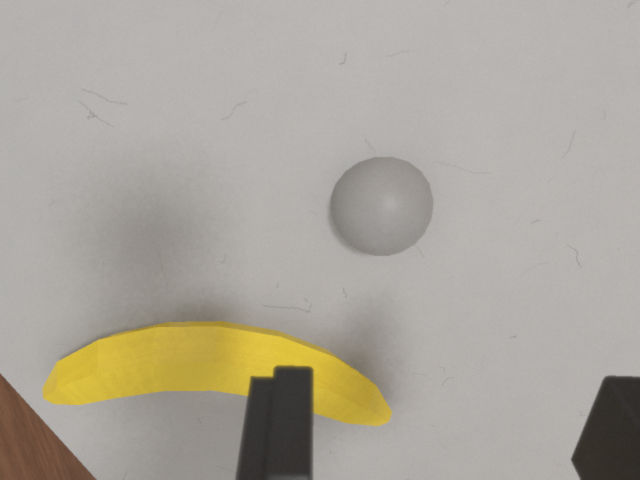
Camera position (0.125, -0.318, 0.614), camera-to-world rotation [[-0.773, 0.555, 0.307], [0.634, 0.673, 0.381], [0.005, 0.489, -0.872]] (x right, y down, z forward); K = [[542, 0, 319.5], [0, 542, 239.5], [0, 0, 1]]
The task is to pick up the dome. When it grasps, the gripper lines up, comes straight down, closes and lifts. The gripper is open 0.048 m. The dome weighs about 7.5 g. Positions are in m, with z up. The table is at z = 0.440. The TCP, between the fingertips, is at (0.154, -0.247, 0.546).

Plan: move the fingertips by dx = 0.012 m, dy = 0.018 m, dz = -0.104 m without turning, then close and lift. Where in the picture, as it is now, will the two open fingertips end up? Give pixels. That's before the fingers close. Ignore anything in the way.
(320, 232) and (453, 237)

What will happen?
It's held firmly, and lifts cleanly.

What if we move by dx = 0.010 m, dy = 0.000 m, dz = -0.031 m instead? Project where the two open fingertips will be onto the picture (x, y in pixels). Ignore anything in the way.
(279, 326) and (486, 333)

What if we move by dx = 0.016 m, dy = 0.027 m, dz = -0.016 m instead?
(335, 455) and (544, 461)

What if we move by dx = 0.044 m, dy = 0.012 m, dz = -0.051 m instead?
(221, 369) and (386, 374)
